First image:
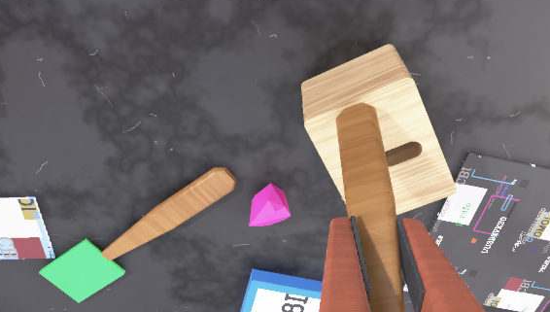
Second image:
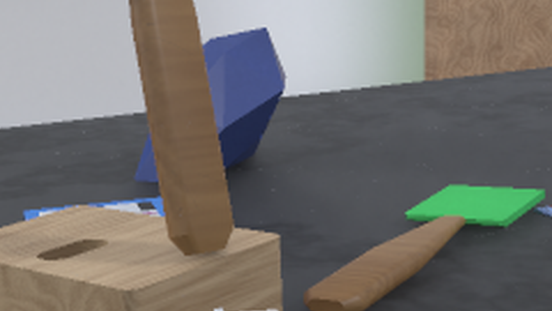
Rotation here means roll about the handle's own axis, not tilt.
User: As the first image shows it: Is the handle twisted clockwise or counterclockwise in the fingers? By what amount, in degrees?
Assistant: Counterclockwise, 27.3 degrees

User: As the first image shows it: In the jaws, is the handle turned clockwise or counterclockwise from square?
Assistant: Counterclockwise

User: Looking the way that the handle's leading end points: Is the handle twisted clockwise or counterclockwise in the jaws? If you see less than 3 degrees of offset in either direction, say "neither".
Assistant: Counterclockwise
